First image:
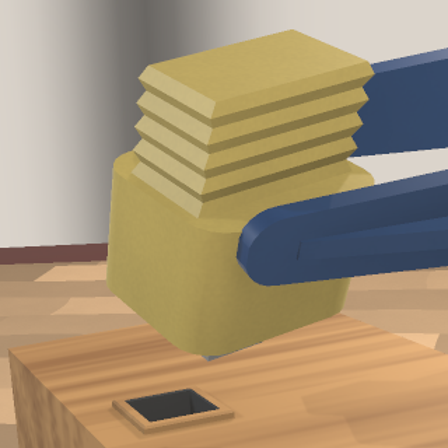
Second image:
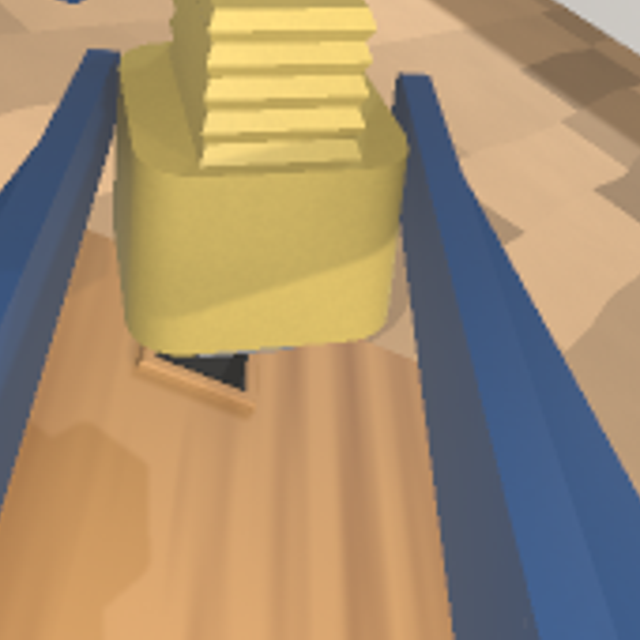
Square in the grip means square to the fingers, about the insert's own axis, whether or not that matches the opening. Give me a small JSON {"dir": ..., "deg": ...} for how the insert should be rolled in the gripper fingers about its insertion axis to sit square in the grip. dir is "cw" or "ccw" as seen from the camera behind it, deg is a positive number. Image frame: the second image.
{"dir": "cw", "deg": 13}
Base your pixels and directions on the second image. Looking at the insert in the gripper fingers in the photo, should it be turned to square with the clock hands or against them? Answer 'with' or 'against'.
with
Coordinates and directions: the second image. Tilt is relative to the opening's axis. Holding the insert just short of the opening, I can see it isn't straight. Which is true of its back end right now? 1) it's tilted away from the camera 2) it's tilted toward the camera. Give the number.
2
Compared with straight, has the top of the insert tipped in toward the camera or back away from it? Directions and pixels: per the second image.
It has tipped 6 degrees in toward the camera.
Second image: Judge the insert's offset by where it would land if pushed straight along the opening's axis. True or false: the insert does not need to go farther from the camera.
False
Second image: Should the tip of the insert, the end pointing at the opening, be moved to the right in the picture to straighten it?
No
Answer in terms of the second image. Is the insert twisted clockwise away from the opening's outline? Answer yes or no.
No
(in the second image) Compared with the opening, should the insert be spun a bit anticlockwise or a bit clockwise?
clockwise
